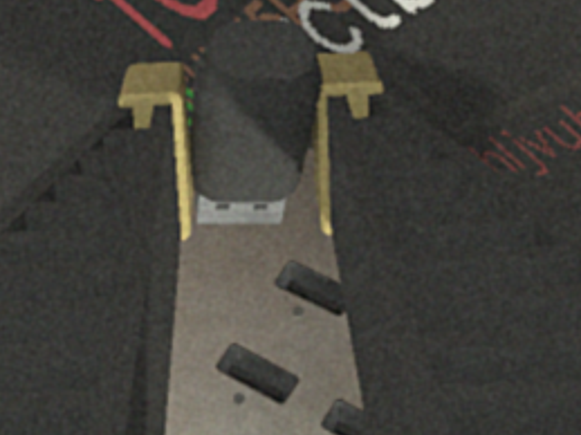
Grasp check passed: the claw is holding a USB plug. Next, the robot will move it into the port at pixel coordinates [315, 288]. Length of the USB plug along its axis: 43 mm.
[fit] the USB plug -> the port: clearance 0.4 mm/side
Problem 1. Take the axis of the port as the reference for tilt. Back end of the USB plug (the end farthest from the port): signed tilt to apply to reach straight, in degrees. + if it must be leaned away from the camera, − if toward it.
9.9°

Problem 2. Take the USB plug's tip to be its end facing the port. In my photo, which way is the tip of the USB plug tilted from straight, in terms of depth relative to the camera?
Away from the camera

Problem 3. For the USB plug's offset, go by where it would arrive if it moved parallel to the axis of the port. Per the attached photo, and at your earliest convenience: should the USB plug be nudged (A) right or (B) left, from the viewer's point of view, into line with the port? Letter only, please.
A

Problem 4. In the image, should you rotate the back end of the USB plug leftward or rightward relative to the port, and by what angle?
Leftward, 9.7°

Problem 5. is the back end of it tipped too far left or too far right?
right

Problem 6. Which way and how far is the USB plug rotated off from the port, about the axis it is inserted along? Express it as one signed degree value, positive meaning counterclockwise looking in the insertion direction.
+34.8°

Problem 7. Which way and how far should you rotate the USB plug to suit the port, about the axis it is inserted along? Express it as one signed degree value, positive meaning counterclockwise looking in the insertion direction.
-34.8°

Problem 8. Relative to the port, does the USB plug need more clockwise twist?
Yes.

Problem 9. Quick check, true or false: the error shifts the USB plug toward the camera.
True

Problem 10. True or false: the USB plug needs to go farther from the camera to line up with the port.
True
